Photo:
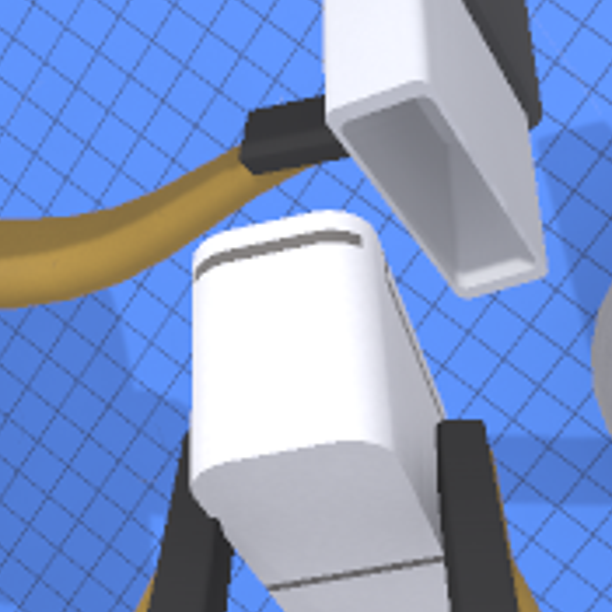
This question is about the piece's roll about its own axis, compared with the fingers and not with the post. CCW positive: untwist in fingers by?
-12°

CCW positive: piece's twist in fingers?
+12°

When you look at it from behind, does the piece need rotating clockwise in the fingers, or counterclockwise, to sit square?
clockwise

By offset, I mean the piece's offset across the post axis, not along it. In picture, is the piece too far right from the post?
No

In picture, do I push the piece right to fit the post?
Yes

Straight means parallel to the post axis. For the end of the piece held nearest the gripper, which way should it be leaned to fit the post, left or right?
left

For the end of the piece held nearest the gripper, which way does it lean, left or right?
right

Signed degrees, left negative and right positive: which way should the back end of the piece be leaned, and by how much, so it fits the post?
-2°

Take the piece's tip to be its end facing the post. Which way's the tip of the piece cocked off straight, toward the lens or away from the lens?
Away

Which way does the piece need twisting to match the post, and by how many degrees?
Counterclockwise, 12°

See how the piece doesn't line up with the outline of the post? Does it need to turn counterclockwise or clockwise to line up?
counterclockwise

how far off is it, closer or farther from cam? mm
farther, 4.8 mm

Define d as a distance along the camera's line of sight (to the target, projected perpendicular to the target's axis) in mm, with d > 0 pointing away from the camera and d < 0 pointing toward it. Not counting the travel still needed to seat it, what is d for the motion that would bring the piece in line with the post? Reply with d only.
-4.8

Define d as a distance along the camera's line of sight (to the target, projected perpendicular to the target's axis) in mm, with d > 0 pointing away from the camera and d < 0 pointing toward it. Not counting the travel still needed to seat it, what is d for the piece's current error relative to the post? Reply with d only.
4.8
